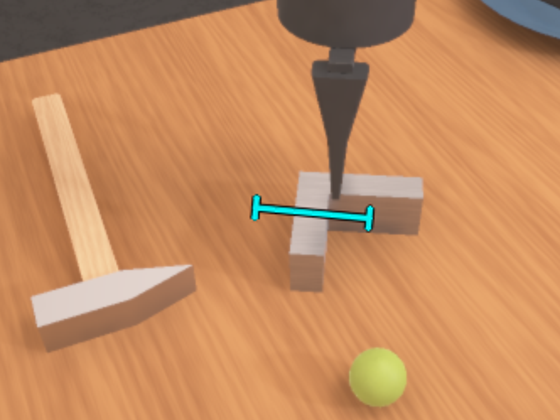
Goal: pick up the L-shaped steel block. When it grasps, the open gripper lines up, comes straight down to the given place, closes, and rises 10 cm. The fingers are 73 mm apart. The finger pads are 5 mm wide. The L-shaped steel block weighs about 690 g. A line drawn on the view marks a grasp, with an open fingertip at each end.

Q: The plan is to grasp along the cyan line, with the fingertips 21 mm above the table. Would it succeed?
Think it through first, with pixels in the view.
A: Open fingertips: (255, 207) and (369, 218)
Way in: clear.
The fingers overlap it by 12 mm from their tips.
Width at the pads: 19 mm
Once gripped, the pads press on it head-on.
Weight: about 690 g
Center of mass: (339, 218), 18 mm horizontally from the middle of where it's gripped
The pads can hold that.
Answer: Yes
